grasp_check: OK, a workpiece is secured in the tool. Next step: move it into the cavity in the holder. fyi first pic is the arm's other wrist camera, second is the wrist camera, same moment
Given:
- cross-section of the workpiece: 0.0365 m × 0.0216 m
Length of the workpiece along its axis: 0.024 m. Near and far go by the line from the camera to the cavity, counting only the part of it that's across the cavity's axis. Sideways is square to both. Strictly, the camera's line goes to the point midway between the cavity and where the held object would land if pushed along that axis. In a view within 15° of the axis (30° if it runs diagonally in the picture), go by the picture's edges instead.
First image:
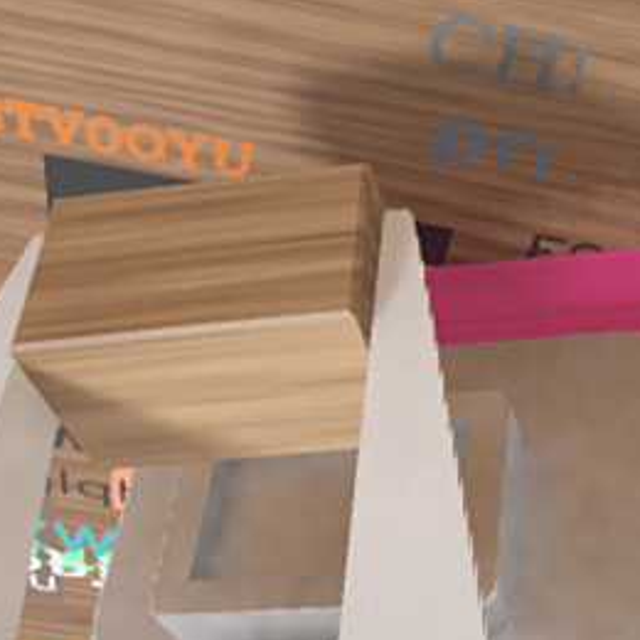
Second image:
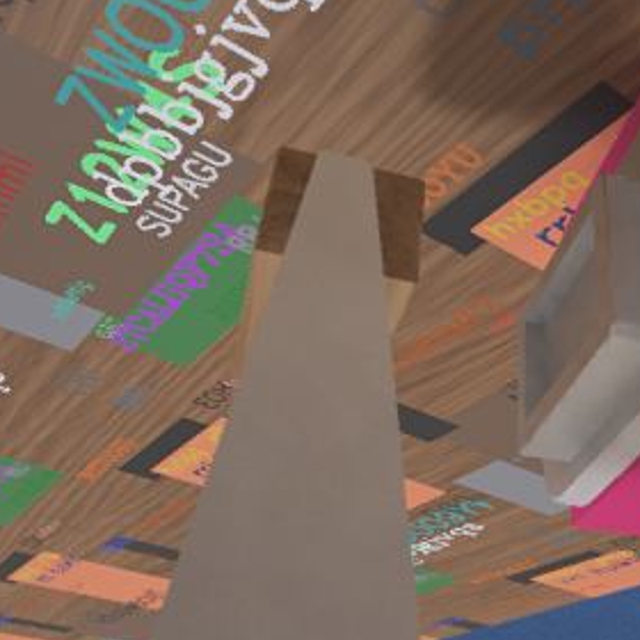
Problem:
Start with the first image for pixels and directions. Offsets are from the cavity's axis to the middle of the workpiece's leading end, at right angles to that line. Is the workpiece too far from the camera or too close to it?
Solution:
Too close to the camera, by 1.5 mm.

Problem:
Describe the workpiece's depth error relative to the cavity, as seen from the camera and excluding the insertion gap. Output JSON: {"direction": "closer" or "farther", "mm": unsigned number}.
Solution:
{"direction": "closer", "mm": 1.5}

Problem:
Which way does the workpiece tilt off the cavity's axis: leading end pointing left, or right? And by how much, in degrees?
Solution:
Left, 2 degrees

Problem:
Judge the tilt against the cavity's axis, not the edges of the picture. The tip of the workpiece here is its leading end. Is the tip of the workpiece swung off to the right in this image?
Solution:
No.

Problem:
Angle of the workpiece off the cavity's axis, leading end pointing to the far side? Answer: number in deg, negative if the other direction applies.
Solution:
1

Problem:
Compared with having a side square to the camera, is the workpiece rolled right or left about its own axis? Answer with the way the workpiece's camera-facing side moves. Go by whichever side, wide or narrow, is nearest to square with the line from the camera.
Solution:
Left

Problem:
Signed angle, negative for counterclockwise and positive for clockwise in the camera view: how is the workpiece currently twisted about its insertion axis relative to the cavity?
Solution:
-3°

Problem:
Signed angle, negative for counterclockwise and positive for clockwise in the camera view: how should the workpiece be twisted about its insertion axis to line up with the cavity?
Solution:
3°

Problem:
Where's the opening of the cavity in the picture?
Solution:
x=332, y=498

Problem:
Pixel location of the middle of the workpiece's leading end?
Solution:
x=262, y=383

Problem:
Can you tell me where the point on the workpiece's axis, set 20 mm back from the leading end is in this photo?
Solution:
x=206, y=277

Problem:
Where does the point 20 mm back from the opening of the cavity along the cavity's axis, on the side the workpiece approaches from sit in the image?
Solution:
x=285, y=418

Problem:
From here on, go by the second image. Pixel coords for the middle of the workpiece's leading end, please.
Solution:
x=396, y=296

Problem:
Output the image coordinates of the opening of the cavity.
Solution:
x=557, y=321

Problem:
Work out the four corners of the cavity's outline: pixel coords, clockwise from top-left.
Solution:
x=592, y=208, x=599, y=320, x=524, y=422, x=525, y=321

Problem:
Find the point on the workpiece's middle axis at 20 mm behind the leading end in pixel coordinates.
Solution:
x=279, y=272

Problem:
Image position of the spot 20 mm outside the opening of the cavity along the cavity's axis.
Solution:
x=449, y=301

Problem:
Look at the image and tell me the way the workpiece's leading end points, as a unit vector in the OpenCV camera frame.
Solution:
[0.95, 0.21, 0.24]

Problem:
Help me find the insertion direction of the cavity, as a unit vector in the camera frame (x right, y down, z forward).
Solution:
[0.96, 0.18, 0.21]

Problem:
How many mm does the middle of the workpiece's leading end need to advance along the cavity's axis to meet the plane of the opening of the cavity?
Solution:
29.6 mm

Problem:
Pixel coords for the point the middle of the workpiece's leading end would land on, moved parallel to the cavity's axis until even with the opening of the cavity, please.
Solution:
x=558, y=325

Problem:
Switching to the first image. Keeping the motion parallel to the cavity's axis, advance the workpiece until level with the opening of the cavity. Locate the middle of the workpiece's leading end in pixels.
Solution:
x=335, y=507

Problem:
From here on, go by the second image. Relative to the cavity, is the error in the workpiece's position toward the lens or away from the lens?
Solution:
Toward the lens

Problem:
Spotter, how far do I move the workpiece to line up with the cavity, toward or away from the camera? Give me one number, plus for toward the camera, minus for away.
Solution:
-1.3 mm
